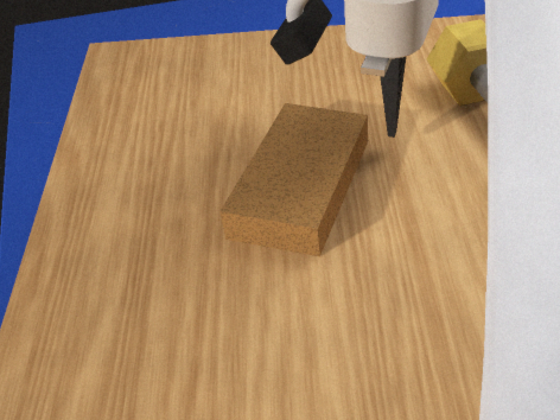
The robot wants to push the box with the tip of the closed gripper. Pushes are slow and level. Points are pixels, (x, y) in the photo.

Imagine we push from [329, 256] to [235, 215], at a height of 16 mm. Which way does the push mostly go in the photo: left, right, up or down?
left

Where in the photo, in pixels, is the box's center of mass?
[301, 173]

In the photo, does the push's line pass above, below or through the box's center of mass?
Below it

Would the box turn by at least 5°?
Yes
